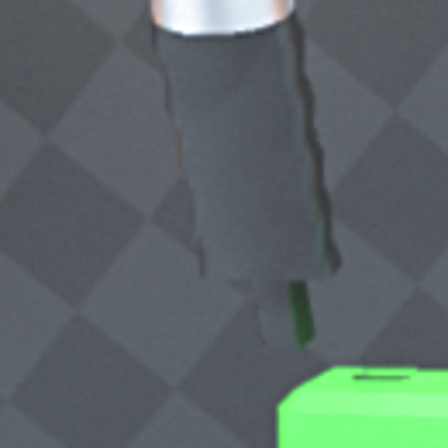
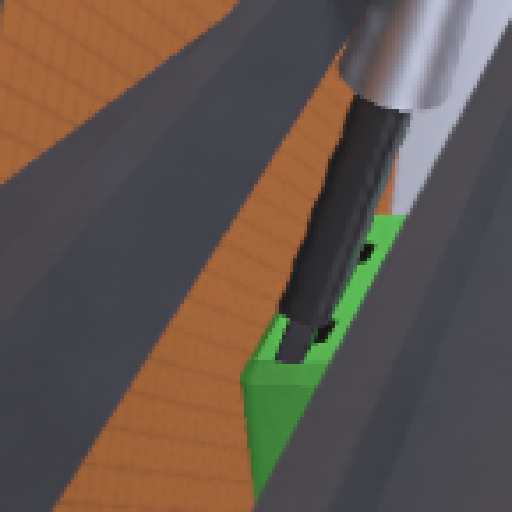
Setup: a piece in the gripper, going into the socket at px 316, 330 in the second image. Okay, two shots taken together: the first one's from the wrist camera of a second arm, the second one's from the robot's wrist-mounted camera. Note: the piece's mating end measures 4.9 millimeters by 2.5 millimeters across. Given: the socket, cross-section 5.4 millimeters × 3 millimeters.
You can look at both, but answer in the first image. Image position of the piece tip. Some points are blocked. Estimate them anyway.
(285, 342)
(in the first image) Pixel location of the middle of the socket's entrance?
(379, 378)
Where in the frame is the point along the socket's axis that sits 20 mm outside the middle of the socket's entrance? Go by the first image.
(374, 155)
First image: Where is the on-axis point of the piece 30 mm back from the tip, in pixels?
(226, 22)
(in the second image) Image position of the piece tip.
(294, 350)
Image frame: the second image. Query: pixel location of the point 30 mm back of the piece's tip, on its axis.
(391, 85)
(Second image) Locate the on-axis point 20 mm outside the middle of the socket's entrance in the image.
(298, 147)
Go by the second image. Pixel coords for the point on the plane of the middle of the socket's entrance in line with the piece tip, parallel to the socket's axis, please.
(296, 379)
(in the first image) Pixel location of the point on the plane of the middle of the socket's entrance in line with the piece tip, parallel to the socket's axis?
(286, 376)
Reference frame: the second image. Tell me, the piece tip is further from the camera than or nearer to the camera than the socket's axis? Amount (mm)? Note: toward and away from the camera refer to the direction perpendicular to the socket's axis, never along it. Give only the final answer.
nearer, 7.9 mm
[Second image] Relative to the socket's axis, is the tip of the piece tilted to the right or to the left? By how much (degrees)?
left, 20°
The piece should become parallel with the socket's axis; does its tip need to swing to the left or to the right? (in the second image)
right
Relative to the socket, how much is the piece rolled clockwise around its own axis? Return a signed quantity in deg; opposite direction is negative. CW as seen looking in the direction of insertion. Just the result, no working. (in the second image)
0
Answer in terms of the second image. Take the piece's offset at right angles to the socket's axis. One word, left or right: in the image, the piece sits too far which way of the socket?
left
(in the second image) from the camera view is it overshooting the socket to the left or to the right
to the left
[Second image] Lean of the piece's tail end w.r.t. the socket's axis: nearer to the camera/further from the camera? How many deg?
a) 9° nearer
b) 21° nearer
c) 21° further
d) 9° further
a
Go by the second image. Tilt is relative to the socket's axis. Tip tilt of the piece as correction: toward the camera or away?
As correction, the tip should be tilted 9° toward the camera.
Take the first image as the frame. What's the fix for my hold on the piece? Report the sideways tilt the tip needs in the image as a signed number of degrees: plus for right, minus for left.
-7°
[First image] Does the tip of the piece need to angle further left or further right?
Further left
